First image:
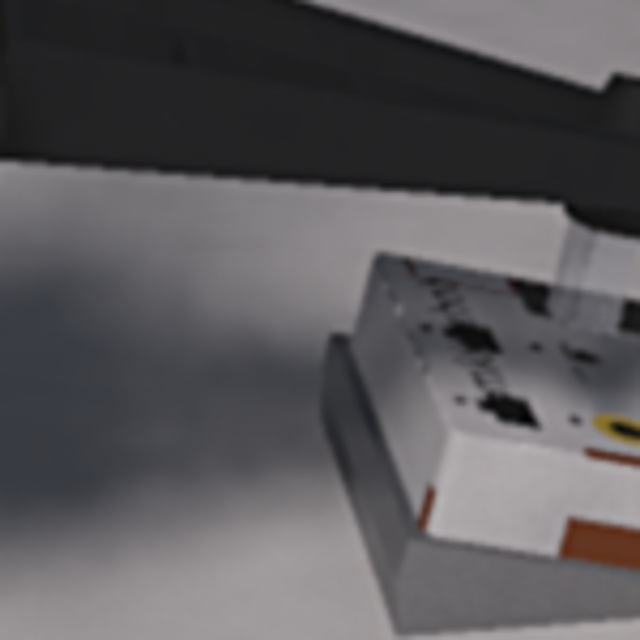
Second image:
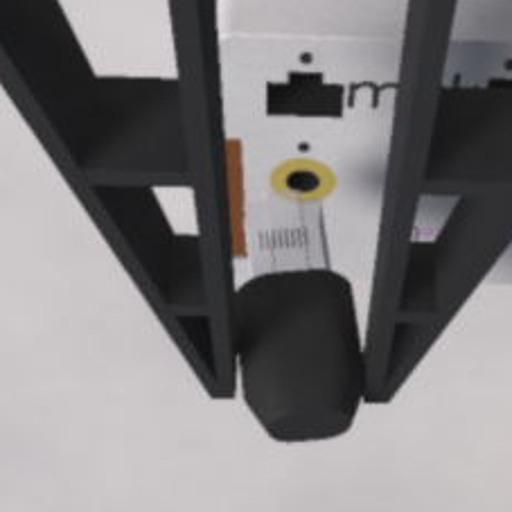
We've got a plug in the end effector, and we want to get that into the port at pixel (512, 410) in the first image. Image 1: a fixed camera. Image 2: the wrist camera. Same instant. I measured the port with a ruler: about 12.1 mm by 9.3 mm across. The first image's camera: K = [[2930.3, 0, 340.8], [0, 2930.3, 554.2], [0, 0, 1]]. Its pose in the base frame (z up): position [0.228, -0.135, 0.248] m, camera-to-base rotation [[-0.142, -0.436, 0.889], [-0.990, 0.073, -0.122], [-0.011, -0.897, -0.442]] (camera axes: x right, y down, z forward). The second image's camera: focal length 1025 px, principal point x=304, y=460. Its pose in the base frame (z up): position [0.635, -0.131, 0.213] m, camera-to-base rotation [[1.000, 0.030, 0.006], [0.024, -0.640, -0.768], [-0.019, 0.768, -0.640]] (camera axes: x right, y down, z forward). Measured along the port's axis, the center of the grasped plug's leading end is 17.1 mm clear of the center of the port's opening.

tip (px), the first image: x=584, y=322
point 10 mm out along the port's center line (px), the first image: x=529, y=351
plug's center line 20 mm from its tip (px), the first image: x=616, y=194
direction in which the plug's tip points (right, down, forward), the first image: [-0.22, 0.94, 0.27]
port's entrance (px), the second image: x=304, y=100
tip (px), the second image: x=282, y=213
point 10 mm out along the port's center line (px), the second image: x=303, y=150
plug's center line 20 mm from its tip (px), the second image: x=296, y=323
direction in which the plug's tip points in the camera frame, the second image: [-0.11, -0.90, 0.42]
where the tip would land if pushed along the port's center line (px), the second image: x=285, y=128
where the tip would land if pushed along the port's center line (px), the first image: x=554, y=424

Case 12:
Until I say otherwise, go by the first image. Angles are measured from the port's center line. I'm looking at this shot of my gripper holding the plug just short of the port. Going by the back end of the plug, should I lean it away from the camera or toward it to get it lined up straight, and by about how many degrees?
Toward the camera, 8°

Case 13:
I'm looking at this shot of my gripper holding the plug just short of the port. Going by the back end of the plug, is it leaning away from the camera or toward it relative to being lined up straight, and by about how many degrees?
Away from the camera, 8°

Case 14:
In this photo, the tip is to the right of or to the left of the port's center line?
right

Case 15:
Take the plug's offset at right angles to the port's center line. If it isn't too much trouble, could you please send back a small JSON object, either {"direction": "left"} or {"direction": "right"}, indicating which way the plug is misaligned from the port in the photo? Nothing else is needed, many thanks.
{"direction": "right"}

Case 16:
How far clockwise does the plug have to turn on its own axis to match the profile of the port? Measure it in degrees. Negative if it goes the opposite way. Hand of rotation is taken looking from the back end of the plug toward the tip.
0

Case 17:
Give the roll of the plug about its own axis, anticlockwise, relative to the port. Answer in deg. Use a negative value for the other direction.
0
